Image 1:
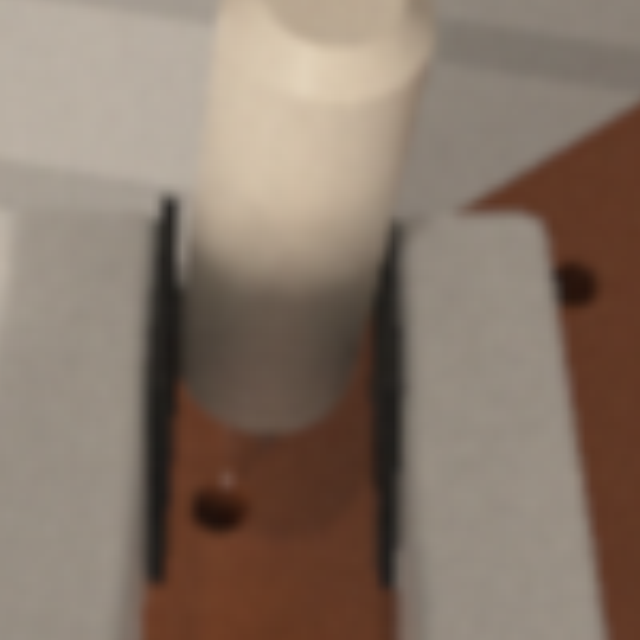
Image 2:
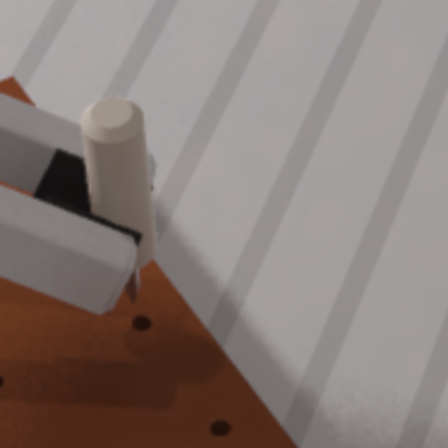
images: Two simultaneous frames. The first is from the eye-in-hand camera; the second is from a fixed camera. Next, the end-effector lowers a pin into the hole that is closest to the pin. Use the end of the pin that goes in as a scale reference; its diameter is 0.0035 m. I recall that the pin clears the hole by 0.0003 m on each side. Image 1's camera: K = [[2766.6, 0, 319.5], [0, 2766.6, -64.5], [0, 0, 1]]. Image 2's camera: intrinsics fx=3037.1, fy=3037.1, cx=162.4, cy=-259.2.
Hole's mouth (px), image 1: (220, 505)
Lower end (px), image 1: (241, 473)
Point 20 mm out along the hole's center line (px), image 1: (218, 351)
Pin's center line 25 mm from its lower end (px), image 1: (279, 274)
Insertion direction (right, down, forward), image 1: [-0.02, 0.66, 0.75]
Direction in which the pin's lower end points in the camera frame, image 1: [-0.12, 0.64, 0.76]
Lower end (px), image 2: (133, 303)
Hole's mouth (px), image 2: (141, 322)
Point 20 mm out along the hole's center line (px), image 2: (137, 246)
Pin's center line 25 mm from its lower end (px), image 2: (123, 215)
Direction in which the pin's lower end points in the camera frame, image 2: [0.07, 0.78, 0.62]
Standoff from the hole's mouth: 6 mm
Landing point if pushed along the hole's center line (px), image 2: (134, 327)
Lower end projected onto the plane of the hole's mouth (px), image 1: (241, 520)

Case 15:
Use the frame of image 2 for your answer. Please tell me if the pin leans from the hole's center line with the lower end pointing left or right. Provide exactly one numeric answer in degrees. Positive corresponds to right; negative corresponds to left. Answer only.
2

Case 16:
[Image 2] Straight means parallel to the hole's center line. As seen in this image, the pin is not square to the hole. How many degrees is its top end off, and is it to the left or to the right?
2 degrees, to the left

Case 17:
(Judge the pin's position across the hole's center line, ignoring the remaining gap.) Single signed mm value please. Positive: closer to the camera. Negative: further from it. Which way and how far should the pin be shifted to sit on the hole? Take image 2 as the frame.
-1

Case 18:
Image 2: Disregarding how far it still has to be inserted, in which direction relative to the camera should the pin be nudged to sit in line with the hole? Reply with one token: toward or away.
away

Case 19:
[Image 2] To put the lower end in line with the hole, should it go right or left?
Right

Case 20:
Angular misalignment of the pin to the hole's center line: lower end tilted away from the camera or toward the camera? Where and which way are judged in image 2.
Away
